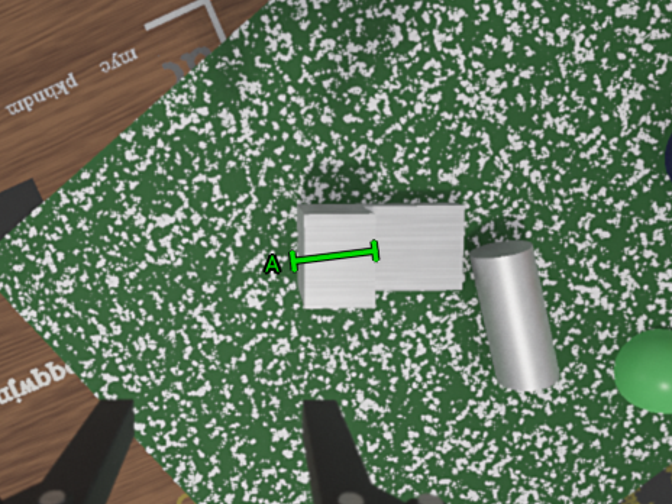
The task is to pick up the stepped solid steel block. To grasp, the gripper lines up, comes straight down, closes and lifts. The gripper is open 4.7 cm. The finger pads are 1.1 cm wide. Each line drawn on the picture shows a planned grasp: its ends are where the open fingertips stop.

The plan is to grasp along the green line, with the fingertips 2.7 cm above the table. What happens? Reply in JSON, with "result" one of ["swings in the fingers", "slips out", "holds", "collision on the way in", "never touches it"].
{"result": "holds"}
